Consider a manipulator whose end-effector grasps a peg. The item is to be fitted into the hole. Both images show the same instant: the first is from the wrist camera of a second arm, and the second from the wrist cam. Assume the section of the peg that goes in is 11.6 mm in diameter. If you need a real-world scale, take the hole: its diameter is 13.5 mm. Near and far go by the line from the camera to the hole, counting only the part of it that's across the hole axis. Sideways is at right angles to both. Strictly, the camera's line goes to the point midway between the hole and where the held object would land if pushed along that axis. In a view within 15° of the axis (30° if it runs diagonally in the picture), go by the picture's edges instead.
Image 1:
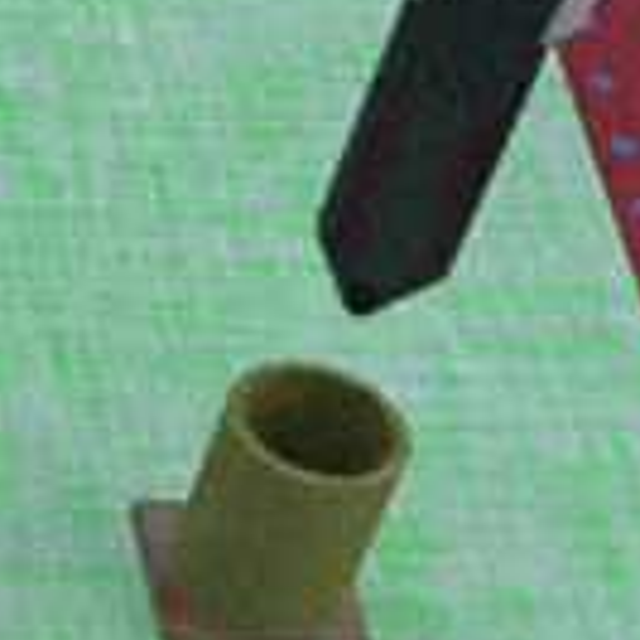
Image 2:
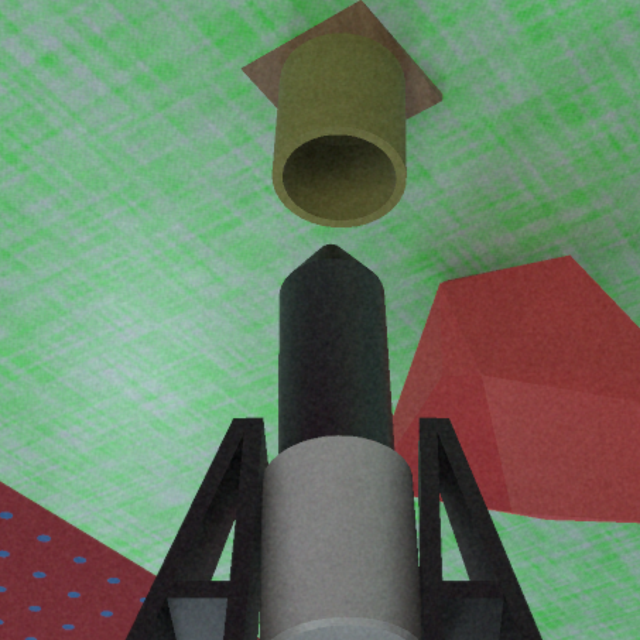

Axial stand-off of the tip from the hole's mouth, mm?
11.5 mm
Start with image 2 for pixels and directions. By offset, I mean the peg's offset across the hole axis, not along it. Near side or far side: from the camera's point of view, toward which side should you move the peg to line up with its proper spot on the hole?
Near side
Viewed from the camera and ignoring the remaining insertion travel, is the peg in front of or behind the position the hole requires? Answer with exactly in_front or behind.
behind
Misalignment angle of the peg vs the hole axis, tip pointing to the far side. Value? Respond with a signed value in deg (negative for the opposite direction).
+0.8
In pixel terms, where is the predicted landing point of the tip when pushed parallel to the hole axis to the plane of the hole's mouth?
(333, 184)
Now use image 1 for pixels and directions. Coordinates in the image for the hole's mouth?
(319, 422)
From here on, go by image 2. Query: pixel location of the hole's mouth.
(339, 178)
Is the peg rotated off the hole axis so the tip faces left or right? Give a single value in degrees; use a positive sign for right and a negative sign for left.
-2.7
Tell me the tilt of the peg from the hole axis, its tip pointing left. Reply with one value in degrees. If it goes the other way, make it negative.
+2.7
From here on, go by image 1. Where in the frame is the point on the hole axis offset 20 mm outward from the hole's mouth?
(398, 232)
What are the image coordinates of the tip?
(357, 306)
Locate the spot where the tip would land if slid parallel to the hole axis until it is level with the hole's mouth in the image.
(313, 413)
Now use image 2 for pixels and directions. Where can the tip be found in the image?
(330, 252)
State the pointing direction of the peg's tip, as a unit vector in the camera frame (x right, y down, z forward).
[-0.05, -0.74, 0.67]
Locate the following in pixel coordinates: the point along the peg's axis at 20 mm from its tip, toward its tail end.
(334, 386)
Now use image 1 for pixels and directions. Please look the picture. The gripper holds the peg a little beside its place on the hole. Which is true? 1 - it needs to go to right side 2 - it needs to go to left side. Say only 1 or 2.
1
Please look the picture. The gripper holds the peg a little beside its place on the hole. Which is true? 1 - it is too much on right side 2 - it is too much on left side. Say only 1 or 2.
2
